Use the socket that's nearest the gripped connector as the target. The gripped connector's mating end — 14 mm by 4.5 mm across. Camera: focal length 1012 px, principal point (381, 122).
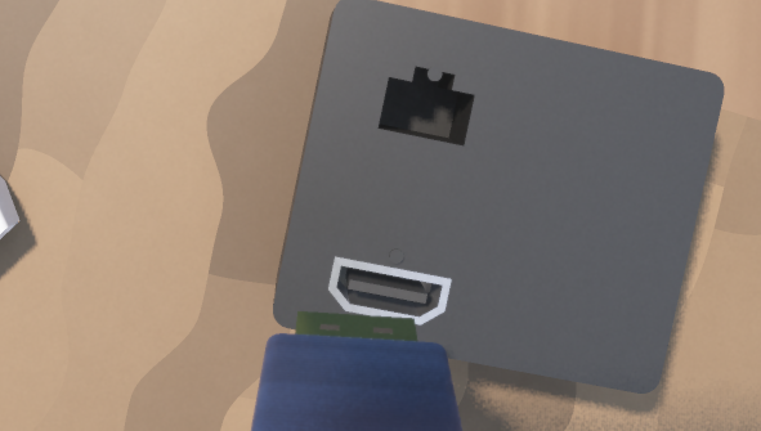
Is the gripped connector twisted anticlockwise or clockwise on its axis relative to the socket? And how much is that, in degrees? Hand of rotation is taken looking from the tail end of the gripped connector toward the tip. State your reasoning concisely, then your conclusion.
Across its tip, its midline runs from (296, 327) to (412, 334)
Matched to the socket, that would run from (297, 320) to (411, 341)
So it's rolled about 8° anticlockwise
Answer: 8° anticlockwise
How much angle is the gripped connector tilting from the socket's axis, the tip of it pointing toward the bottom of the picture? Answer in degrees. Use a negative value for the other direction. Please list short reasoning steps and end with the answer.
Tip at (354, 331)
20 mm back along its center line: (355, 415)
If it were straight, that would be at (364, 383)
The difference has a component of 33.1 px toward the bottom of the picture
At about 9.7 px/mm, that's 33.1 / 9.7 = 3.4 mm
Its tail end leans asin(3.4 / 20) = 10° that way, so its tip points toward the top of the picture
Answer: -10
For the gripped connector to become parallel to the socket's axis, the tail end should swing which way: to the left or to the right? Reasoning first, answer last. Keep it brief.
Tip at (354, 331)
20 mm back along its center line: (355, 415)
If it were straight, that would be at (364, 383)
The difference has a component of 8.7 px to the left
At about 9.88 px/mm, that's 8.7 / 9.88 = 0.9 mm
Its tail end leans asin(0.9 / 20) = 3° that way, so its tip points to the right
Answer: right
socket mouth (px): (388, 292)
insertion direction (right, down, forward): [-0.08, -0.06, 1.00]
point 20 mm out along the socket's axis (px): (402, 330)
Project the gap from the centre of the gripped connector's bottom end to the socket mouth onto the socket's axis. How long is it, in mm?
Hard to tell from nearly end-on: probably 8 to 24 mm. A side view would help.
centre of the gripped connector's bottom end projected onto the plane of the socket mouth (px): (347, 294)
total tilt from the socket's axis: 10°
